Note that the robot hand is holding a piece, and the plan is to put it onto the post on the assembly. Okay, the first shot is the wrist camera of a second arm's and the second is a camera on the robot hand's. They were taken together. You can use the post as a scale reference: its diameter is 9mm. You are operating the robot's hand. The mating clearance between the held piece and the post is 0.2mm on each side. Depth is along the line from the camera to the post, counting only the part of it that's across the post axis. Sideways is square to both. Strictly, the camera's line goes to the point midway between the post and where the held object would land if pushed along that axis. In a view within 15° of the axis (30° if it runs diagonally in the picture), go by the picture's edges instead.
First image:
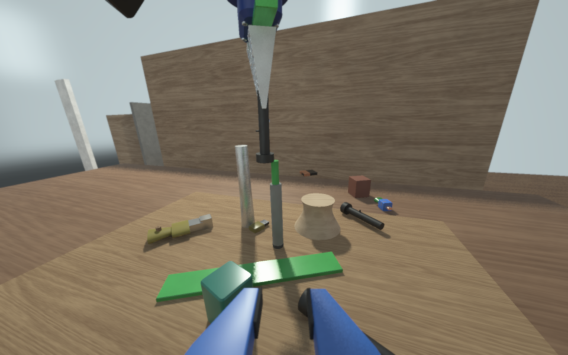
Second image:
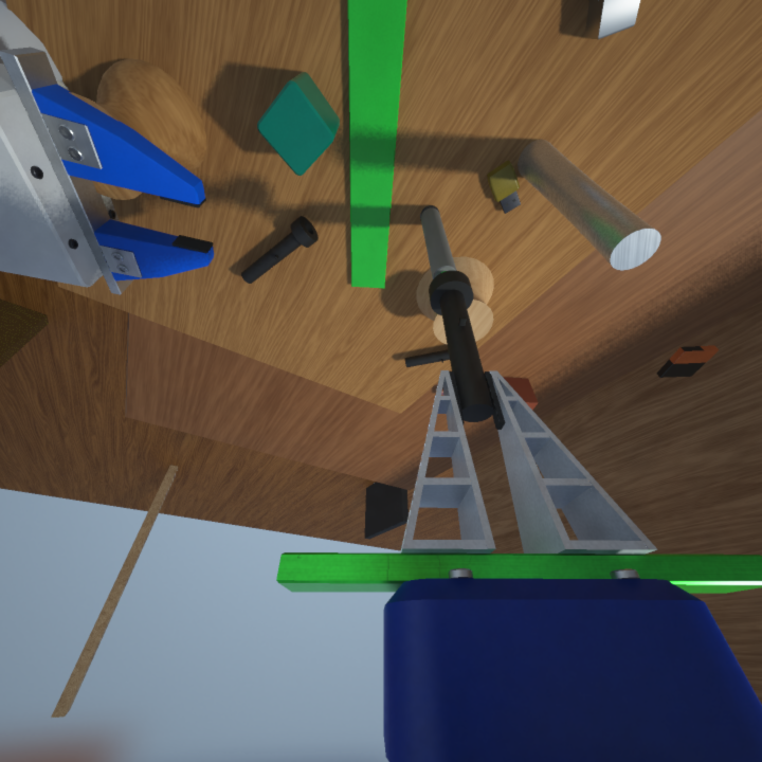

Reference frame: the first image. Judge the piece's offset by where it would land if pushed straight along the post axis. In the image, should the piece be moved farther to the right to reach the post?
Yes
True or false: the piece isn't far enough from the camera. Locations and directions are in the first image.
True
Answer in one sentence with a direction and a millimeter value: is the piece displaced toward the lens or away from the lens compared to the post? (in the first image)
It is displaced 6 mm toward the lens.
